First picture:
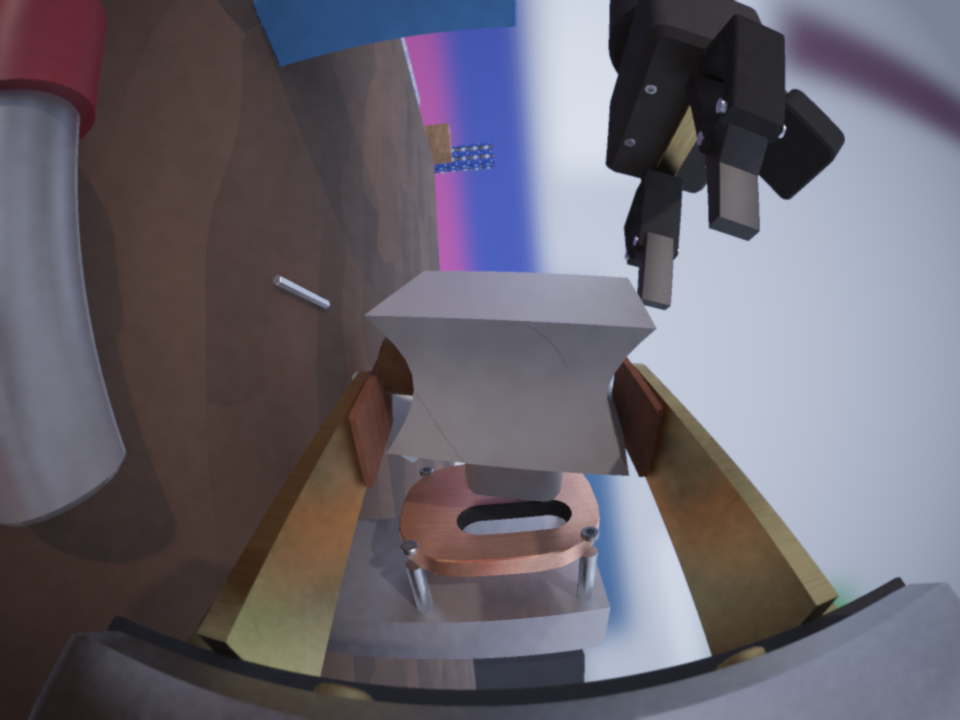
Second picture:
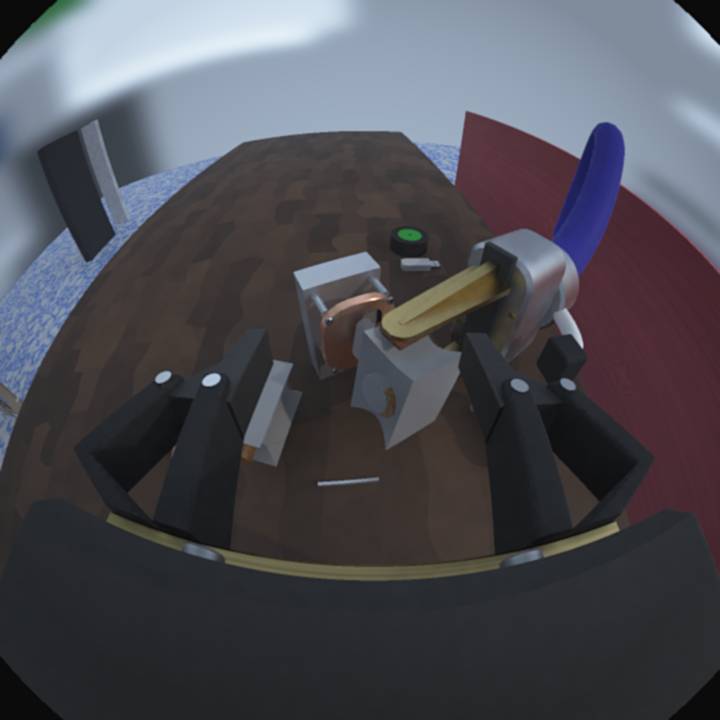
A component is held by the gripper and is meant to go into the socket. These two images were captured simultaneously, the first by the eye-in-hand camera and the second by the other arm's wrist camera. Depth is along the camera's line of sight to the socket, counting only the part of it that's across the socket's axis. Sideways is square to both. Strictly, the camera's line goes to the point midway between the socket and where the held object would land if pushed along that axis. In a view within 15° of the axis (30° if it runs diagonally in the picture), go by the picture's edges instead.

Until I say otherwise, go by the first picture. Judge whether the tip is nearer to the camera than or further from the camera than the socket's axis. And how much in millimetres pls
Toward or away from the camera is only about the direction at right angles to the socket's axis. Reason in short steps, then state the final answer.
The first picture: tip at (513, 487), socket at (514, 516)
The second picture: tip at (360, 336), socket at (371, 328)
Let g be the gap along the axis, d the offset away from the first picture's camera, and s the offset to the right in the first picture
s ≈ 0.2 mm
In the first picture it looks 8.8 mm out along the axis: 0.78 g + 0.62 d = 8.8
In the second picture it looks -8.6 mm across the axis (right is positive): -0.9 d + 0.44 s = -8.6
Solving: g = 3.6 mm, d = 9.7 mm
Answer: 9.7 mm further

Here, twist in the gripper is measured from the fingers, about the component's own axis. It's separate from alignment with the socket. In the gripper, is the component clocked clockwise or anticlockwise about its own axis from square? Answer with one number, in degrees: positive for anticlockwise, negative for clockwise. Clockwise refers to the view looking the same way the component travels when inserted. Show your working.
Across its tip, its midline runs from (469, 483) to (557, 491)
Square in the fingers, that would run from (468, 489) to (557, 485)
So it's rolled about 12° clockwise
Answer: -12

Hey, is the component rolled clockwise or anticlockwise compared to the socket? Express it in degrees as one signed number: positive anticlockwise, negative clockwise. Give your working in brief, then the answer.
Across its tip, its midline runs from (469, 483) to (557, 491)
Matched to the socket, that would run from (468, 489) to (557, 485)
So it's rolled about 12° clockwise
Answer: -12

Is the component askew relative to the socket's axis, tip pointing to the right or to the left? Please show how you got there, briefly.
Tip at (513, 487)
50 mm back along its center line: (515, 332)
If it were straight, that would be at (501, 324)
The difference has a component of 13.2 px to the right
At about 4.0 px/mm, that's 13.2 / 4.0 = 3.3 mm
Its tail end leans asin(3.3 / 50) = 4° that way, so its tip points to the left
Answer: Left

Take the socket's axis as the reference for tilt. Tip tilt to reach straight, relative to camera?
9° toward the camera.

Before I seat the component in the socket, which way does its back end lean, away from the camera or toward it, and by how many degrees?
Toward the camera, by 9 degrees.
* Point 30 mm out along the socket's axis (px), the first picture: (508, 423)
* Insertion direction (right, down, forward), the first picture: [0.09, 0.95, 0.28]
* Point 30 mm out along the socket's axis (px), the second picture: (395, 362)
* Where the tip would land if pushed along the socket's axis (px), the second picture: (357, 333)
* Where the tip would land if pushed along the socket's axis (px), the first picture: (513, 497)
